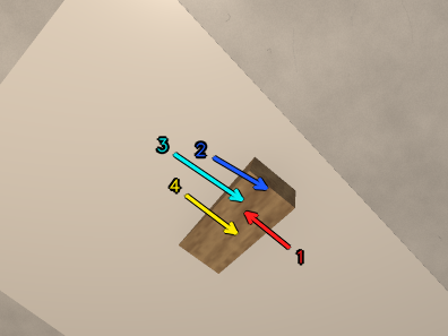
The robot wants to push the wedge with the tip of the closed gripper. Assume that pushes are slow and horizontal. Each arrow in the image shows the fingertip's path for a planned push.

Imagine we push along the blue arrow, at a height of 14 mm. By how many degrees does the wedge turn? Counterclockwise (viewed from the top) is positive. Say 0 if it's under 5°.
-33
